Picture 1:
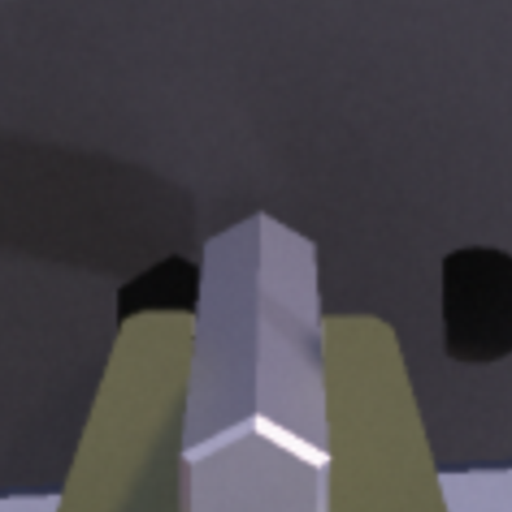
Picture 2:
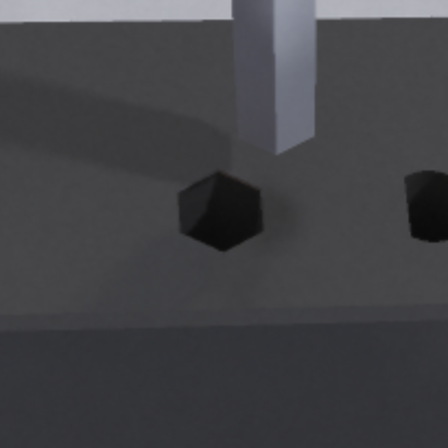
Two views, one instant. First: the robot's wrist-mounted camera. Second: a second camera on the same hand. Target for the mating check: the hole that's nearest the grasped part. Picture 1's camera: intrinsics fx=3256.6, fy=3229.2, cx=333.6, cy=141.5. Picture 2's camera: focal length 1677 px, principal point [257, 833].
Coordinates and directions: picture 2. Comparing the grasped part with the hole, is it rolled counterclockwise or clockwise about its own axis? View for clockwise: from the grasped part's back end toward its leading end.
clockwise

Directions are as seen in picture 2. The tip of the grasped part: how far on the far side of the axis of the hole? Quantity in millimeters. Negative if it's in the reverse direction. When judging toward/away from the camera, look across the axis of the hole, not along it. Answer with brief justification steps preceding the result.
Picture 2: leading end at [276, 123], hole at [220, 210]
Picture 1: leading end at [259, 271], hole at [176, 320]
Let g be the gap along the axis, d the offset away from picture 2's camera, and s the offset to the right in picture 2
s ≈ 3.9 mm
In picture 2 it looks 6.8 mm out along the axis: 0.62 g + 0.79 d - 0.02 s = 6.8
In picture 1 it looks -1.6 mm out along the axis: 0.23 g - 0.93 d + 0.3 s = -1.6
Solving: g = 5.5 mm, d = 4.4 mm
Final answer: 4.4

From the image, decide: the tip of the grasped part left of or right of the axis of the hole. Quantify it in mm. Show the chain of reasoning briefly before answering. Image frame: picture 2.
Leading end at [276, 123], hole at [220, 210]
Gap along the axis ≈ 5.6 mm
Pushed straight in, it lands at [271, 170]
Its miss has a component of 47.7 px right
Scale that way ≈ 12.11 px/mm
Offset = 47.7 / 12.11 = 3.9 mm
Final answer: right, 3.9 mm

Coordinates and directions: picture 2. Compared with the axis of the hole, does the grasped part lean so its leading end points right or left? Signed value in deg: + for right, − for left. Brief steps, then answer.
Leading end at [276, 123]
10 mm back along its center line: [274, 26]
If it were straight, that would be at [285, 28]
The difference has a component of 11.0 px left
At about 13.48 px/mm, that's 11.0 / 13.48 = 0.8 mm
Its back end leans asin(0.8 / 10) = 5° that way, so its leading end points right
Final answer: 5
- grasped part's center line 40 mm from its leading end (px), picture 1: [255, 443]
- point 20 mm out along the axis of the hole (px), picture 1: [196, 405]
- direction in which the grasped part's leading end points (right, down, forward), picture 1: [-0.02, -0.15, 0.99]
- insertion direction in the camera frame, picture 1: [-0.10, -0.17, 0.98]
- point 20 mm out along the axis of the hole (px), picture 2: [230, 25]
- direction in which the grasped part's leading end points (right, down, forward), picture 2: [0.02, 0.32, 0.95]
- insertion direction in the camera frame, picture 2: [-0.06, 0.30, 0.95]
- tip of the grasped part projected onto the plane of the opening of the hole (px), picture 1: [251, 252]

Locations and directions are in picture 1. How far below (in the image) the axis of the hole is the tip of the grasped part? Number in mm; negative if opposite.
-4.0

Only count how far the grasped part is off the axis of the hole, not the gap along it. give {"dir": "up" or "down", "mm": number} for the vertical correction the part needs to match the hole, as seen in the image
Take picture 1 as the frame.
{"dir": "down", "mm": 4.0}

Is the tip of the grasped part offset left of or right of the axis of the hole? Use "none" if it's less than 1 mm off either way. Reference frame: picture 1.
right

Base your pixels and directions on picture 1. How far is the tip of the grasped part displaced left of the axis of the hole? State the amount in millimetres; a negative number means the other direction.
-4.4
